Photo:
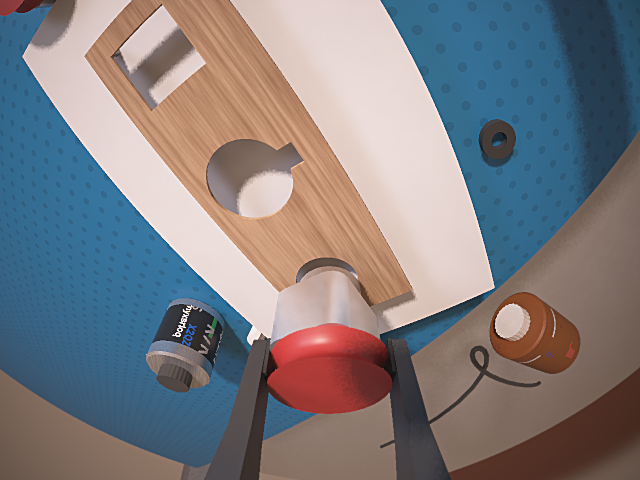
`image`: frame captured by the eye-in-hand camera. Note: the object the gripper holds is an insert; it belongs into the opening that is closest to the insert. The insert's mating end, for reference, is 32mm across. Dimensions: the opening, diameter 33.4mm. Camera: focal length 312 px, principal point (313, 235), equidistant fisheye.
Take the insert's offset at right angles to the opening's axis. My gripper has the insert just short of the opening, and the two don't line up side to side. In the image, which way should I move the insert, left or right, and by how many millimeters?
Left, 1 mm

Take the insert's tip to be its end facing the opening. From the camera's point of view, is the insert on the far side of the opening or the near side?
The near side

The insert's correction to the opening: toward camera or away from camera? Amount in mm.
Away from camera, 2 mm.

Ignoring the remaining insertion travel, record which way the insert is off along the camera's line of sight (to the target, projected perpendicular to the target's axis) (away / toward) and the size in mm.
Toward, 2 mm
